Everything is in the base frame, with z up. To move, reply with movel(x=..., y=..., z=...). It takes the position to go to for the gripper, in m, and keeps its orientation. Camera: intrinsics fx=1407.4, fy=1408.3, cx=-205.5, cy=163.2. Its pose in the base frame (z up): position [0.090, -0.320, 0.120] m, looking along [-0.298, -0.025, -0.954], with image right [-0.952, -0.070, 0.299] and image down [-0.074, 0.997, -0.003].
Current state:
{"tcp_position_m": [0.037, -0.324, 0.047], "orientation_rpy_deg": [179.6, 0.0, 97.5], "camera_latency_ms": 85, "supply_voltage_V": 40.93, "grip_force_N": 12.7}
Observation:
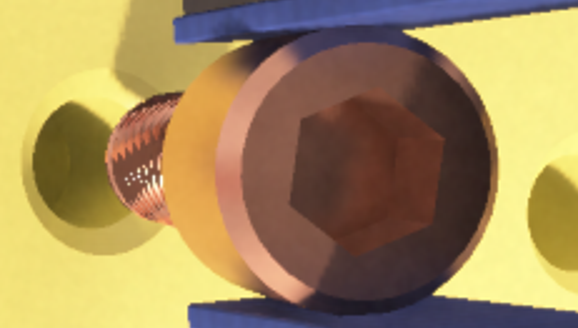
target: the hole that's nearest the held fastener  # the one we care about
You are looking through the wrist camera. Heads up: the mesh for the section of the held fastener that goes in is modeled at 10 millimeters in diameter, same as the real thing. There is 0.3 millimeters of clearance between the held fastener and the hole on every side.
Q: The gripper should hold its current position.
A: movel(x=0.037, y=-0.324, z=0.047)

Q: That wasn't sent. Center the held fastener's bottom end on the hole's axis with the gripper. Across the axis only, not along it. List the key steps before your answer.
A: Now at [0.037, -0.324, 0.047]
Move by [0.002, 0.000, 0.000]
x: 0.037 + 0.002 = 0.039
y: -0.324 + 0.000 = -0.324
z: 0.047 + 0.000 = 0.047
Answer: movel(x=0.039, y=-0.324, z=0.047)
